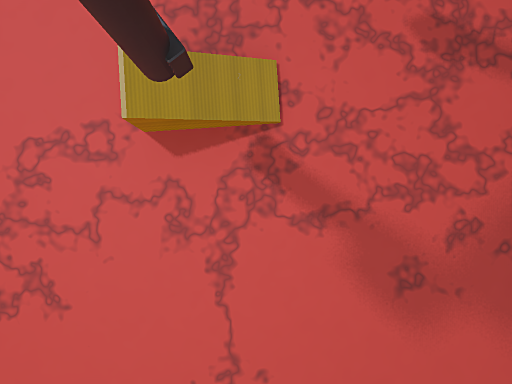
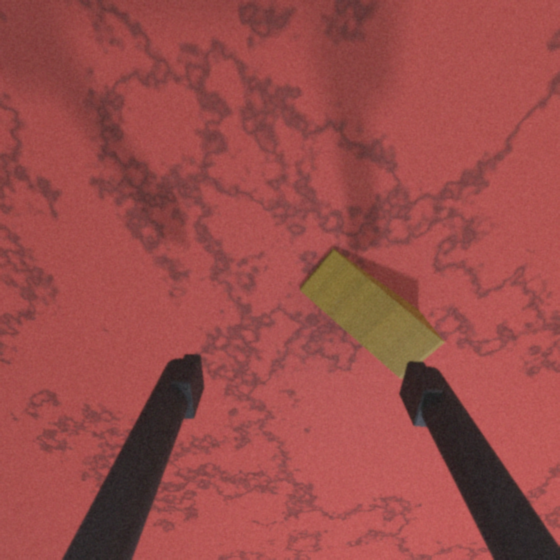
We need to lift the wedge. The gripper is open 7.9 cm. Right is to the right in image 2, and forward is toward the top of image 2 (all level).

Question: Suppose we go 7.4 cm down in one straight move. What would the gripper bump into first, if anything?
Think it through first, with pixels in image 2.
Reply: Path of the gripper's tip: [302, 374] to [296, 289]
Height above the table: 6.2 cm to -1.2 cm
After 3.8 cm, a finger hits the wedge at [397, 331].
Answer: The wedge
